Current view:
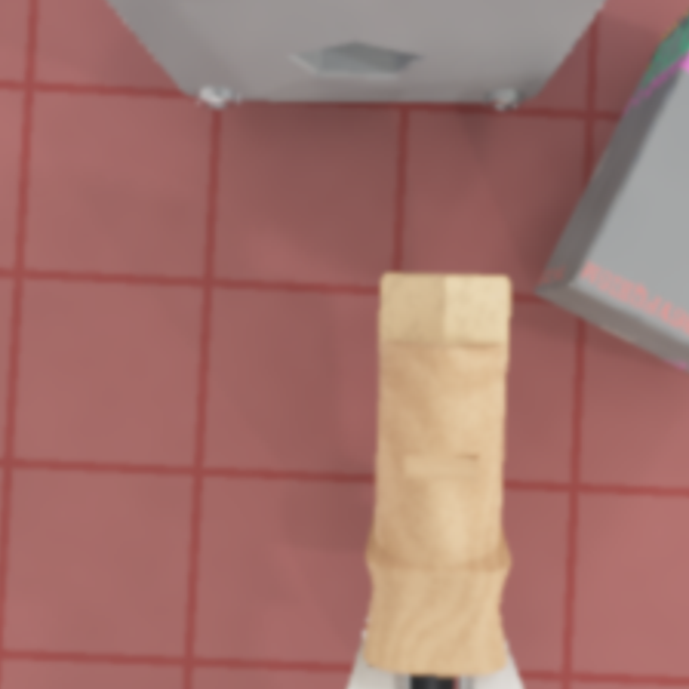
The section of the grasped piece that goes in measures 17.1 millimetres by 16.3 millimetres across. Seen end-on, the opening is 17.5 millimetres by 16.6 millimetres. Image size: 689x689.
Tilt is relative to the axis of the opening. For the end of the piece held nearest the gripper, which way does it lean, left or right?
left

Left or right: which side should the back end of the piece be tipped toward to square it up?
Right

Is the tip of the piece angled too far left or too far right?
Too far right

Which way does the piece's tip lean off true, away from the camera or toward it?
Toward

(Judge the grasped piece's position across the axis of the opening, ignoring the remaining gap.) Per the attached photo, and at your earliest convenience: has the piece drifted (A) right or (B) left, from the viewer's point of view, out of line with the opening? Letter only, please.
A
